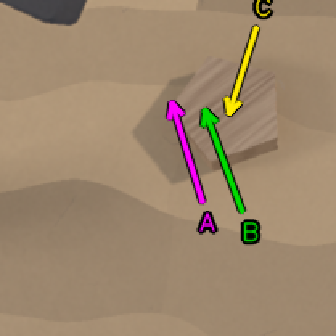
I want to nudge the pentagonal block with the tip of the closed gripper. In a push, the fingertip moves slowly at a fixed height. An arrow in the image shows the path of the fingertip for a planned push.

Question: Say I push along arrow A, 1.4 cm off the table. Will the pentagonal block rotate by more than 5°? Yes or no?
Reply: Yes
